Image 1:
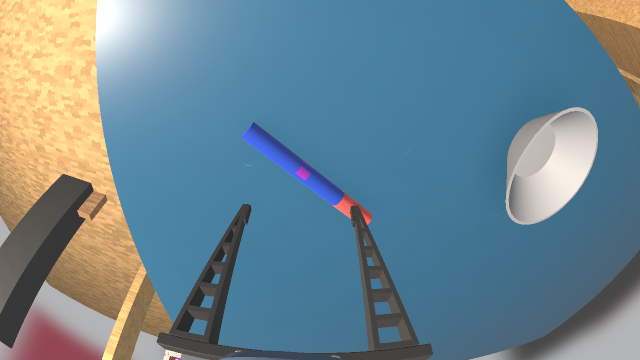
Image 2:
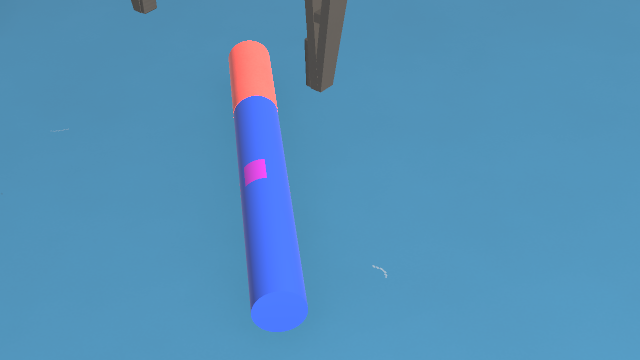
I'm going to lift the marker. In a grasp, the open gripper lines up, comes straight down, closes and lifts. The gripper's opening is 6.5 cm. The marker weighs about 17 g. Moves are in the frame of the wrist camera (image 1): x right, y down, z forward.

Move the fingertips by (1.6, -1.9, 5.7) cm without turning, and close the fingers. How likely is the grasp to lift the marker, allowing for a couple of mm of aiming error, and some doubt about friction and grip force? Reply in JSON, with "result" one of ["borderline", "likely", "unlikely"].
{"result": "borderline"}

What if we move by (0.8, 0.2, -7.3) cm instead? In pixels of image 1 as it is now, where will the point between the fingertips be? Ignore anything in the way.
(305, 234)

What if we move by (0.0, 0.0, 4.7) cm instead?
(304, 201)
